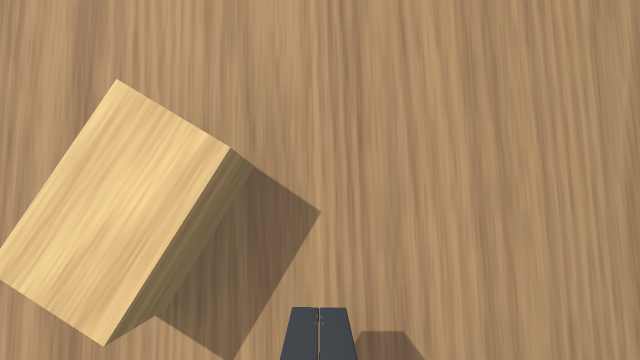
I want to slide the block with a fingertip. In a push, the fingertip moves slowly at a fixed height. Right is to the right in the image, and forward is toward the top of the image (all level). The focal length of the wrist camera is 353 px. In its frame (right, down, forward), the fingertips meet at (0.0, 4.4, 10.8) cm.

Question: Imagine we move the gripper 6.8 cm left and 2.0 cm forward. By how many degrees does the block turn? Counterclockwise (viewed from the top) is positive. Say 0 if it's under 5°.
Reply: -35
